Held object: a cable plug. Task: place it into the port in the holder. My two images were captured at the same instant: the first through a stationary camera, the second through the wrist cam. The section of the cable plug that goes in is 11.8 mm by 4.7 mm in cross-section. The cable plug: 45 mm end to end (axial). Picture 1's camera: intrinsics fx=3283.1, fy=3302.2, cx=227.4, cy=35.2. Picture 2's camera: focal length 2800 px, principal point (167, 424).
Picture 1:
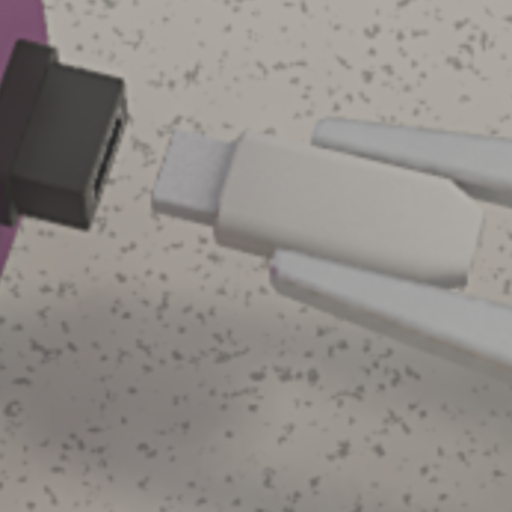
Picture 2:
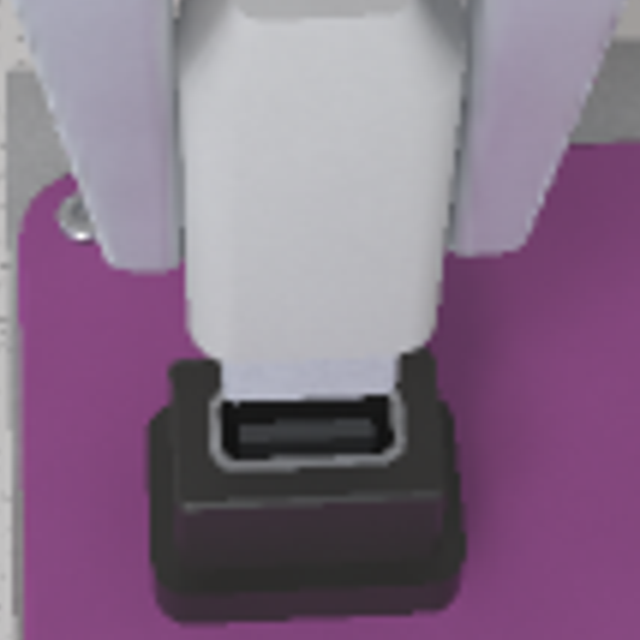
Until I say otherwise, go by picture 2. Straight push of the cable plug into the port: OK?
Yes. It's lined up and straight, so push it straight in.

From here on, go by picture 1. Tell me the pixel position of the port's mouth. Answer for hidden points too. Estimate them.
(107, 155)

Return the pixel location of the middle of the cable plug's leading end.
(162, 169)

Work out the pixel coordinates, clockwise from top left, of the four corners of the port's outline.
(119, 109), (121, 127), (95, 202), (92, 184)

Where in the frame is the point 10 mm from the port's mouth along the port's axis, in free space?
(175, 172)

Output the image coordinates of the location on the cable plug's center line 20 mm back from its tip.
(300, 204)

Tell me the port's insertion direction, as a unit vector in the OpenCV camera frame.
[-0.96, -0.23, 0.16]

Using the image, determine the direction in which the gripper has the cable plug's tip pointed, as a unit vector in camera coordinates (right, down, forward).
[-0.96, -0.23, 0.16]

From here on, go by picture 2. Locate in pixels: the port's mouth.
(306, 425)

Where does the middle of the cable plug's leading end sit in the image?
(308, 370)

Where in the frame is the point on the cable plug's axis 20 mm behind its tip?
(313, 215)

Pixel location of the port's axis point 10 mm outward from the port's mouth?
(308, 357)

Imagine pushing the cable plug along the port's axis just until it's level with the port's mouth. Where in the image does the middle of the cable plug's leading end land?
(306, 424)

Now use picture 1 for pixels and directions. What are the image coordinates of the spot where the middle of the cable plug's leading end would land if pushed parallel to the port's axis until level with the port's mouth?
(107, 155)
